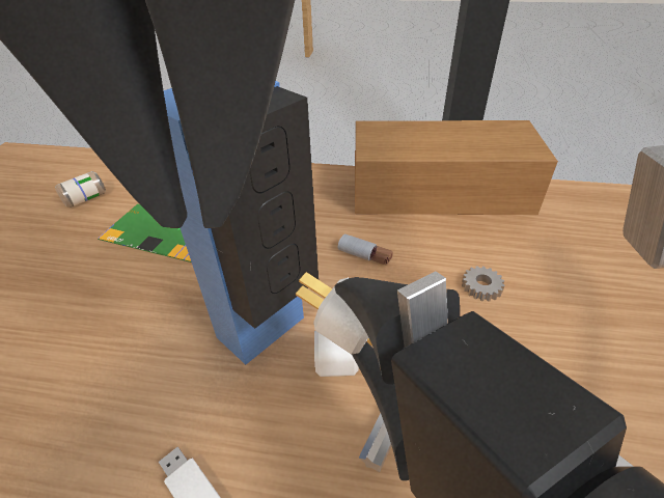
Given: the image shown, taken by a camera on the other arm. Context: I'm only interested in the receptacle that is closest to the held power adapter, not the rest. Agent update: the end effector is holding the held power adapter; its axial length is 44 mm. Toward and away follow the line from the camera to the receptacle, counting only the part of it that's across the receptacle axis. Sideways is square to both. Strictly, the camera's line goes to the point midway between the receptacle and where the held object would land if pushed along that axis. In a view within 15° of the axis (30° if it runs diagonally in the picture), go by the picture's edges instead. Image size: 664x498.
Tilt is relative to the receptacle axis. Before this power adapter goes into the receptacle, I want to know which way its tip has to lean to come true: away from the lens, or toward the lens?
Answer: Away from the lens

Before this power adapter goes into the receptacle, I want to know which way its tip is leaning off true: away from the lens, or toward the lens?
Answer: Toward the lens

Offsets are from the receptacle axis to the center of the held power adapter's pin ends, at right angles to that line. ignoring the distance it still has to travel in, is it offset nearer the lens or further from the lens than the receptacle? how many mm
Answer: nearer the lens, 4.0 mm

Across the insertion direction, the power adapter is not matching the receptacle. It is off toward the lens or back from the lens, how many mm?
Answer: Toward the lens, 4.0 mm.
